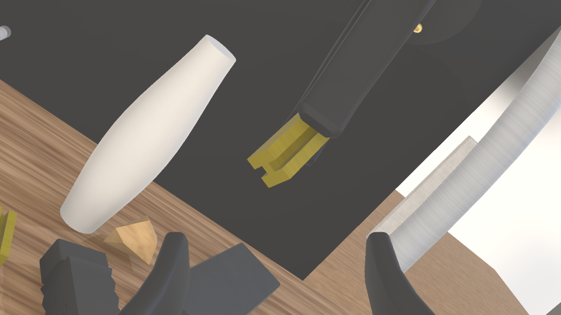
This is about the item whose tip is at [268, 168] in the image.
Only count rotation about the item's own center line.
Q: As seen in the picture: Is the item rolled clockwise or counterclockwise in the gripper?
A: clockwise
